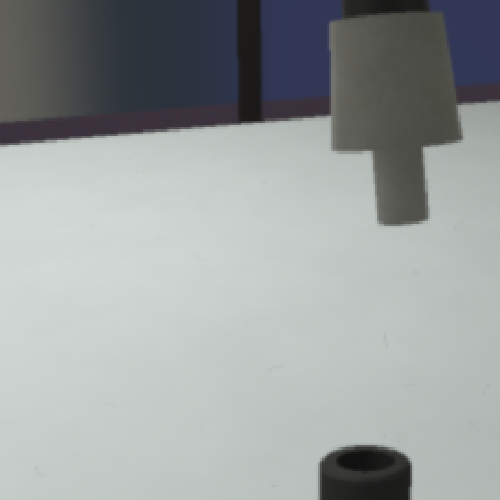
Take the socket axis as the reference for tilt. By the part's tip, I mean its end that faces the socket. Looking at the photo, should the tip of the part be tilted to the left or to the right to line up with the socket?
To the left.

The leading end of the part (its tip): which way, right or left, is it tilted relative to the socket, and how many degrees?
Right, 5.1°

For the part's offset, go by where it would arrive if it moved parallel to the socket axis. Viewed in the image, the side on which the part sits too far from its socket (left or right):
Right

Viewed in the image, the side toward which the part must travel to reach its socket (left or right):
Left

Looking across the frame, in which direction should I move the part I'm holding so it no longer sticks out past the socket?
To the left.

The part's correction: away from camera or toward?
Toward the camera.

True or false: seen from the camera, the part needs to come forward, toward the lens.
True
